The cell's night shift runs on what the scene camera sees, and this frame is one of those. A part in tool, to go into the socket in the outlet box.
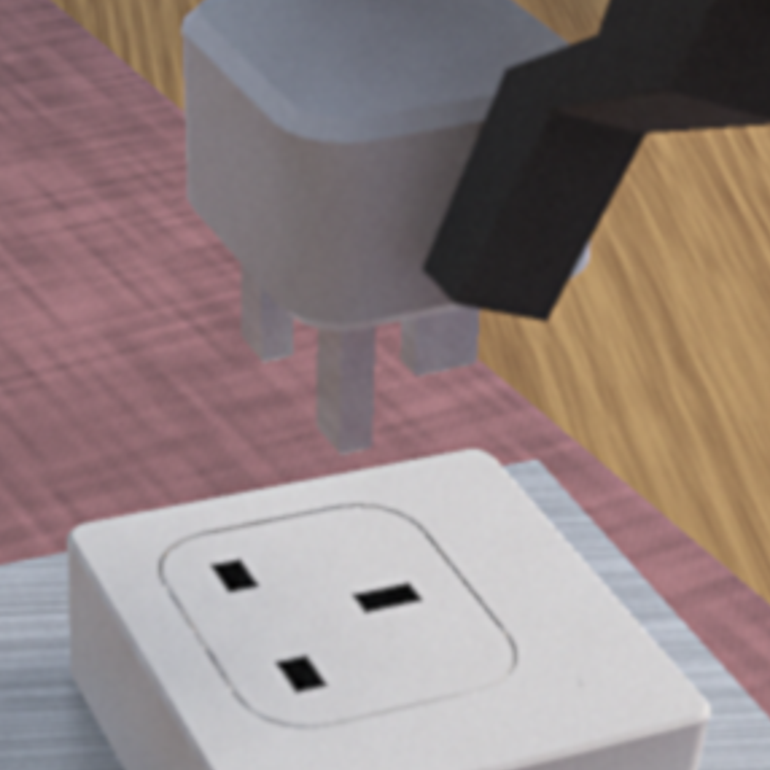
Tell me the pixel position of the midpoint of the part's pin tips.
(380, 377)
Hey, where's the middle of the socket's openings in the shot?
(335, 608)
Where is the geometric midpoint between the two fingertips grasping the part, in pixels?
(388, 195)
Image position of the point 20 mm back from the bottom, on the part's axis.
(384, 216)
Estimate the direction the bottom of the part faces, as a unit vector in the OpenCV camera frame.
[-0.02, 0.76, 0.66]
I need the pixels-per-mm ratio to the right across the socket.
7.7
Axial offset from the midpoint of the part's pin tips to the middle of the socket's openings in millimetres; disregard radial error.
38.1 mm
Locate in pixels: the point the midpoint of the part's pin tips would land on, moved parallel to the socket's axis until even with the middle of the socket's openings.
(357, 639)
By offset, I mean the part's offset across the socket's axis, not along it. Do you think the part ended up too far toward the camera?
Yes
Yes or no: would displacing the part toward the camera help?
No
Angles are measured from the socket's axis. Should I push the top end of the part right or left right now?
Right
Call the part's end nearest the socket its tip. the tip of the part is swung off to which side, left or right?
right
